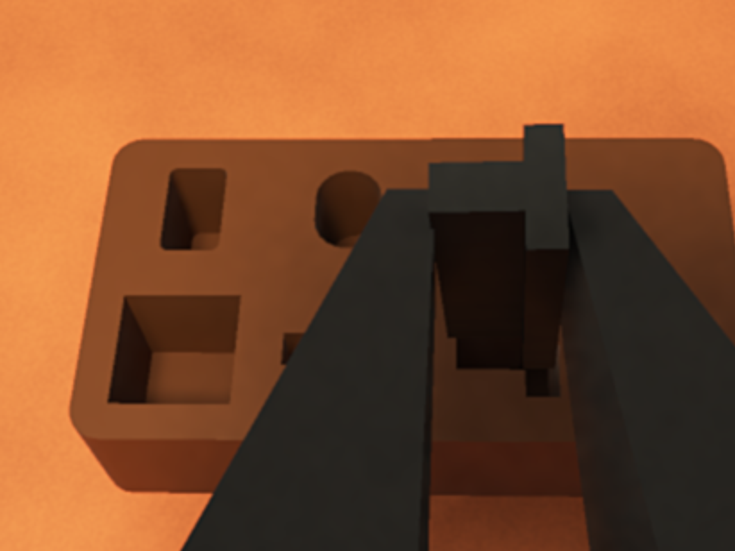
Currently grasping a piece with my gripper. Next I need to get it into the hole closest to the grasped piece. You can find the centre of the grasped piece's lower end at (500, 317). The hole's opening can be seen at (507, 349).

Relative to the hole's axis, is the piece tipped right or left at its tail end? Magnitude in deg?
Left, 2°
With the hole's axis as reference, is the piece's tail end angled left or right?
Left
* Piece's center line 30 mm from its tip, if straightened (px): (509, 187)
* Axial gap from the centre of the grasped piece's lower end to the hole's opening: 13.4 mm
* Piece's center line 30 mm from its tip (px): (498, 222)
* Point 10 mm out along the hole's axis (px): (509, 316)
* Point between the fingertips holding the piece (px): (497, 242)
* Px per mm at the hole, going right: 7.3
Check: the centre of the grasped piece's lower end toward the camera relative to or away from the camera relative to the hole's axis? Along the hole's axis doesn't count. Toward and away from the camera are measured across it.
Toward
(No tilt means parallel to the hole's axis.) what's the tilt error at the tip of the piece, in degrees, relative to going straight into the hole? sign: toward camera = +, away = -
-8°
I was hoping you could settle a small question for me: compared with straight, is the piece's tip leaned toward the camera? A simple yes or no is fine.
No
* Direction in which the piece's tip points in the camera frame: [0.07, 0.38, 0.92]
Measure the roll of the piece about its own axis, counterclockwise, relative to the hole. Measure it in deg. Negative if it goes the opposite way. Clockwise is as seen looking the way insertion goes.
0
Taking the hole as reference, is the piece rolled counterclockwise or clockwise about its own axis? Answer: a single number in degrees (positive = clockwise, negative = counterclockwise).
0
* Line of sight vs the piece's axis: 19°
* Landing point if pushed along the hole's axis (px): (497, 362)
